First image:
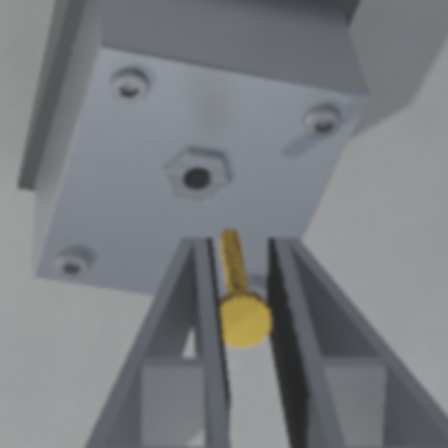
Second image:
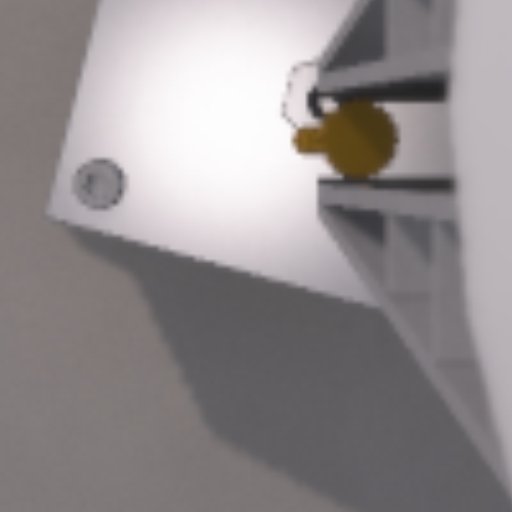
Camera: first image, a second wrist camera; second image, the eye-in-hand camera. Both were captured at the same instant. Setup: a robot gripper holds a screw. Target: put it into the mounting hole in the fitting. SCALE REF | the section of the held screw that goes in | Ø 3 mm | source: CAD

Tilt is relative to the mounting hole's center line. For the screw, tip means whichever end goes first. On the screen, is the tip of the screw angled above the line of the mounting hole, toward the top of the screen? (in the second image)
No
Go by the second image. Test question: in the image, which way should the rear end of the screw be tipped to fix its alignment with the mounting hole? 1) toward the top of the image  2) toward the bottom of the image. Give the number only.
2
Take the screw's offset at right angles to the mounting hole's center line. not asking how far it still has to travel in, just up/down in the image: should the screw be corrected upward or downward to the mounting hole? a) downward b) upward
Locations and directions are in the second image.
b
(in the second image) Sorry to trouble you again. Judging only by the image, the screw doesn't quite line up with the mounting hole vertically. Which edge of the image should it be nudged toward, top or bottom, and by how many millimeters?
Top, 3.7 mm
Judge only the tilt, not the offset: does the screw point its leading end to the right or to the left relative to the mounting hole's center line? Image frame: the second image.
Left
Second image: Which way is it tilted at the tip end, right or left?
left
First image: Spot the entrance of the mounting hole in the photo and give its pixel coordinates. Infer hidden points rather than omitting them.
(197, 178)
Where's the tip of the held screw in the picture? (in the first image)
(229, 237)
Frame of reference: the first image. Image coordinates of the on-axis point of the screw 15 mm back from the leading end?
(237, 289)
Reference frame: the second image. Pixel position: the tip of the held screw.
(305, 140)
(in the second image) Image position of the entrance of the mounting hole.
(327, 101)
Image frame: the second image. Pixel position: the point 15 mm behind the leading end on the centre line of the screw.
(339, 139)
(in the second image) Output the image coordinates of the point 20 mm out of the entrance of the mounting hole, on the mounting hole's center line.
(307, 105)
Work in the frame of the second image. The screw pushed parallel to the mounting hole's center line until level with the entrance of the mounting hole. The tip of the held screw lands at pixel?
(316, 136)
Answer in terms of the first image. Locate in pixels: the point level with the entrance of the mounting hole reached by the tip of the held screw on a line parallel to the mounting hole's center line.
(222, 183)
